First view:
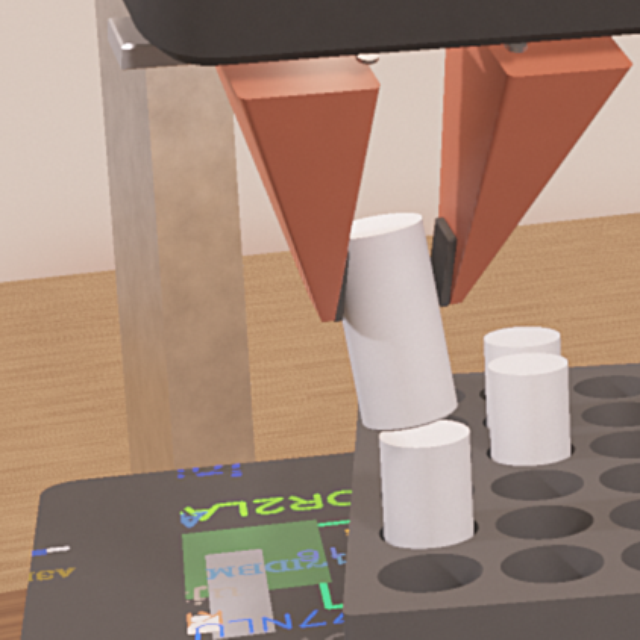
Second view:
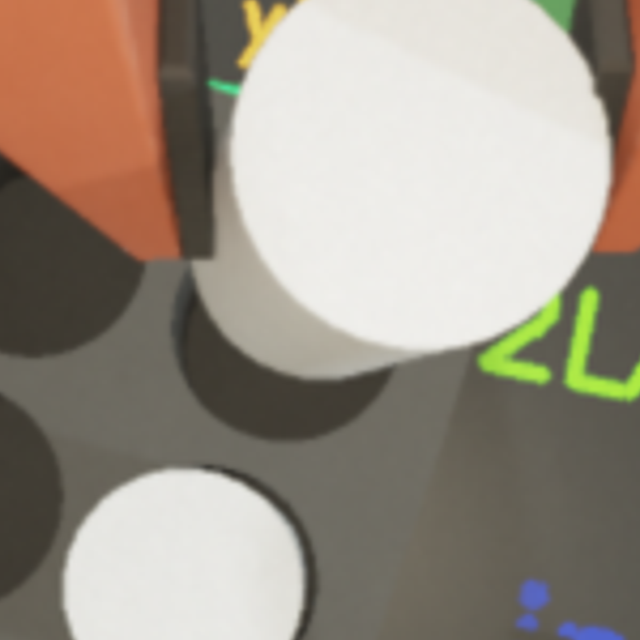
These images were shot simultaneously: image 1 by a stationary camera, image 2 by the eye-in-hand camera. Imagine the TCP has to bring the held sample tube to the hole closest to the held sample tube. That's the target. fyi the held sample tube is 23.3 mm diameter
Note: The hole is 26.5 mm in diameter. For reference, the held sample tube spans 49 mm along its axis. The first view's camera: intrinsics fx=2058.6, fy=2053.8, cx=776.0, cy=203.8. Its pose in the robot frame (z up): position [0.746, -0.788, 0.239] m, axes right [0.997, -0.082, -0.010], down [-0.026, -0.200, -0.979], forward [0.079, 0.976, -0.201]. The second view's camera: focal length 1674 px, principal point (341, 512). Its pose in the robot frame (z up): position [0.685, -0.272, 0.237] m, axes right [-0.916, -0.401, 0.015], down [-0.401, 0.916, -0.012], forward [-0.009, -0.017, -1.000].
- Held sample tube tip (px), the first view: (410, 416)
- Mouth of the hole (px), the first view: (430, 572)
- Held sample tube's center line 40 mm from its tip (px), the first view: (380, 261)
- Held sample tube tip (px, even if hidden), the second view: (320, 248)
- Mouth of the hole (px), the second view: (286, 327)
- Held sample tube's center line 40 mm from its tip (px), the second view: (397, 179)
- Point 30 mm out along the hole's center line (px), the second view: (281, 289)
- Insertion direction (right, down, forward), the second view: [-0.02, 0.01, 1.00]
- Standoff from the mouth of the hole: 42.2 mm
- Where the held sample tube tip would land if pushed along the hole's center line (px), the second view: (319, 310)
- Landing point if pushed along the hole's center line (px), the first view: (418, 577)
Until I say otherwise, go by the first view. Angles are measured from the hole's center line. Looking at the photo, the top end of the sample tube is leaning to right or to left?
left
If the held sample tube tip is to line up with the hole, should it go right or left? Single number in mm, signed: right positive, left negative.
+3.0
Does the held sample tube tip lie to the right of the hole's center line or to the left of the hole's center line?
Left
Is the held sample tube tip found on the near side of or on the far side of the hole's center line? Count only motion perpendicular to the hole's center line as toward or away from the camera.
Near side
